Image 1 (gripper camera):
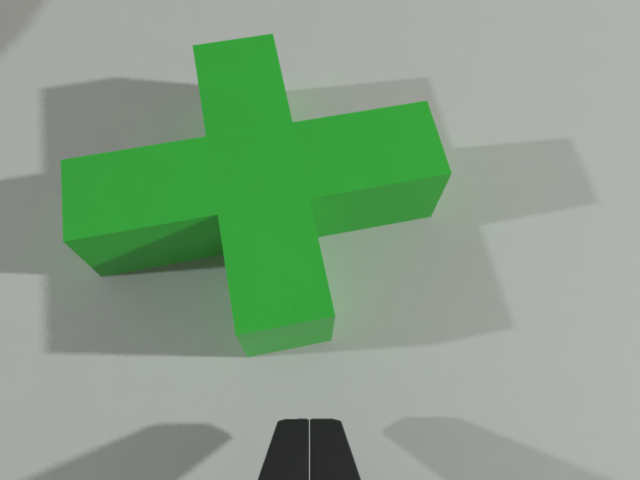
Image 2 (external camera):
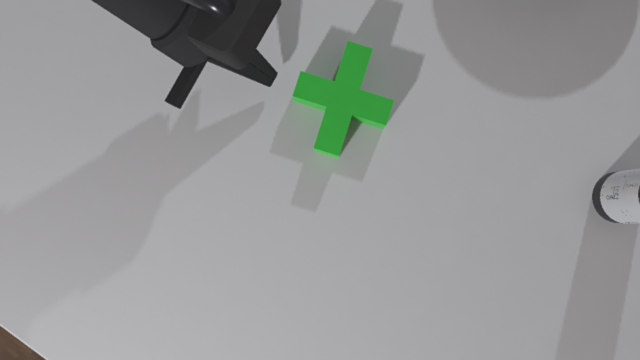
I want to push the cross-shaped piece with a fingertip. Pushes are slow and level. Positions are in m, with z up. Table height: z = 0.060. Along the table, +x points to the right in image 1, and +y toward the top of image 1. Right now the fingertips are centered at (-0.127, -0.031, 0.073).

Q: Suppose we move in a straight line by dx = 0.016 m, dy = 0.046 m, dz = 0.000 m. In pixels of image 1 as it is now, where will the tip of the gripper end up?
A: (374, 228)

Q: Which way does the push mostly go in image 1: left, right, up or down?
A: up

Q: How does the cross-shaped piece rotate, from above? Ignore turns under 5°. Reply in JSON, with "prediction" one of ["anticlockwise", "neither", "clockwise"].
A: {"prediction": "anticlockwise"}

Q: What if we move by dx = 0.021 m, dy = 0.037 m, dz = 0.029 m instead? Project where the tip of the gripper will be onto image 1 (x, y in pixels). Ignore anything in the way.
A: (422, 210)
